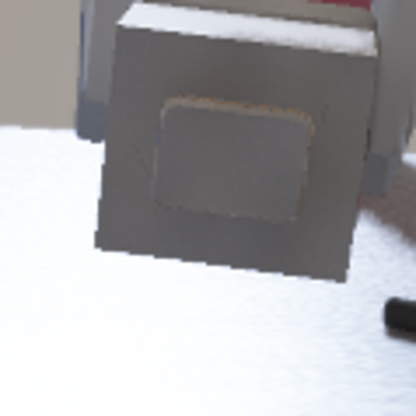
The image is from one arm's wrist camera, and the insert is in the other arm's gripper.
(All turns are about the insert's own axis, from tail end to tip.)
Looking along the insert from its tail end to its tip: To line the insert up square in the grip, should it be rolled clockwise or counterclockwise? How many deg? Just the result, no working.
3.5° counterclockwise

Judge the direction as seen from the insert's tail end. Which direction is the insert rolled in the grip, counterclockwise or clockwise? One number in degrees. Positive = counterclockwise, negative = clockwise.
-3.5
